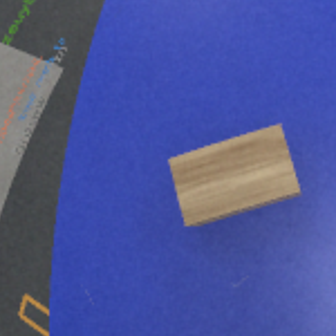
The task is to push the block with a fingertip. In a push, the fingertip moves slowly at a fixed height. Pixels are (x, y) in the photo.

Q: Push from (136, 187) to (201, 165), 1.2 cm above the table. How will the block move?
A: It slides, and turns clockwise by about 15° (seen from above).
